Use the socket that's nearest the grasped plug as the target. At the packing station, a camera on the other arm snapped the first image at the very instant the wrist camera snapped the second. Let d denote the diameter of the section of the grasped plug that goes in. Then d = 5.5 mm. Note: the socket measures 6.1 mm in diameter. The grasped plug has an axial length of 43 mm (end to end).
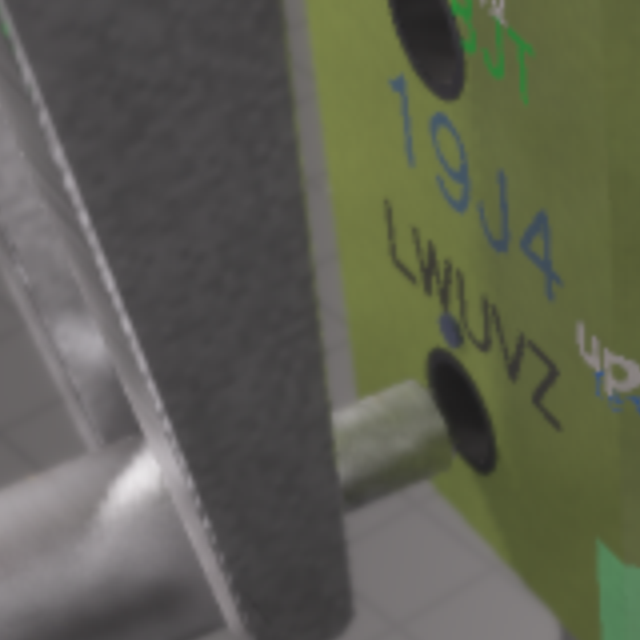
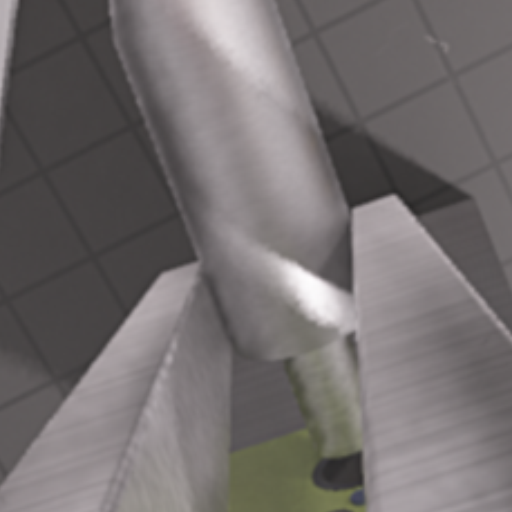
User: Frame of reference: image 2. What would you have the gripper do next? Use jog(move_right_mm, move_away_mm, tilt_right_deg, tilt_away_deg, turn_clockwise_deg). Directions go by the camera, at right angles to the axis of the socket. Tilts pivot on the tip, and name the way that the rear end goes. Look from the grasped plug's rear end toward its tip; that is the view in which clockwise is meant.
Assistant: jog(0.1, 0.1, 0, 0, 0)
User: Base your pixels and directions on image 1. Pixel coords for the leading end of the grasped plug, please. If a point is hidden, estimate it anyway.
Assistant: (439, 420)
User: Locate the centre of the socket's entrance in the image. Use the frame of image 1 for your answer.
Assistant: (461, 411)
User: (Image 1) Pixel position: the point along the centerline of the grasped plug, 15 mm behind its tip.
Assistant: (209, 519)
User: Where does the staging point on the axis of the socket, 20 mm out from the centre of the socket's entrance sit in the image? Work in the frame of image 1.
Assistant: (153, 544)
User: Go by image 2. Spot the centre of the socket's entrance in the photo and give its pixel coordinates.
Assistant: (359, 463)
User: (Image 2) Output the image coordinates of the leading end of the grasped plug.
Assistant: (352, 446)
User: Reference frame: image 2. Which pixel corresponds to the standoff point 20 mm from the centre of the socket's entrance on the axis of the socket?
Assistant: (273, 231)
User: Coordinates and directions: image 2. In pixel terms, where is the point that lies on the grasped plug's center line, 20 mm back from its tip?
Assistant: (265, 213)
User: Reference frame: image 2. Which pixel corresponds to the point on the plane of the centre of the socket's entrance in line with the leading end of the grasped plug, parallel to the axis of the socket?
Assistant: (358, 463)
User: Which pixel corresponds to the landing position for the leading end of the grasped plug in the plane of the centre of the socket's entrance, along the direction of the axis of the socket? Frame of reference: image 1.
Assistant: (462, 411)
